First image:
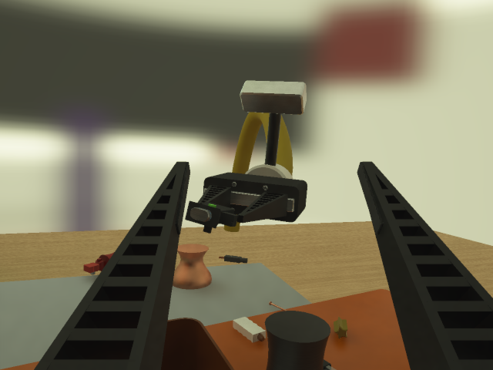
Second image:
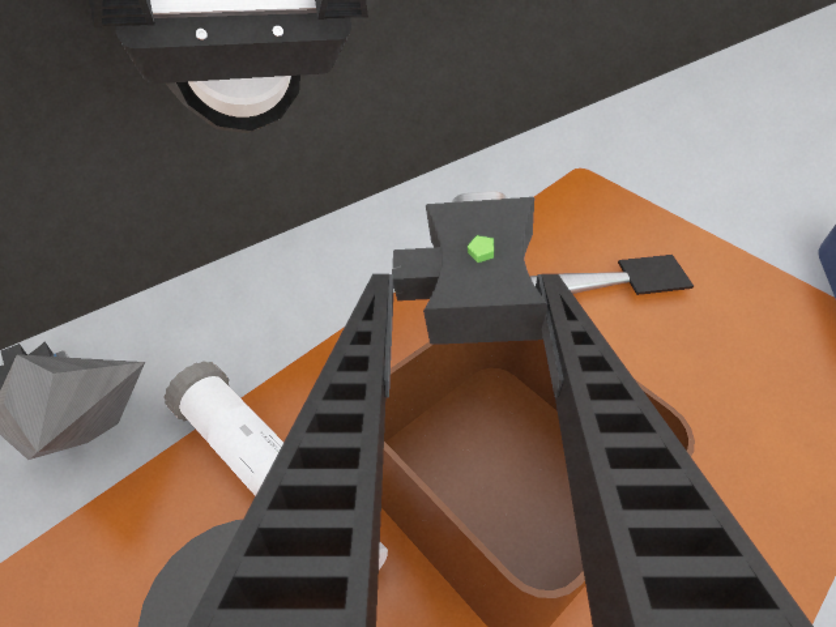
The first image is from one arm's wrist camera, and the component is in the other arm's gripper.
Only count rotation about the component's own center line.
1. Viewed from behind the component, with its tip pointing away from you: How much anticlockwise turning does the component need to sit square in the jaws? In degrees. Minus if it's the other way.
-6.7
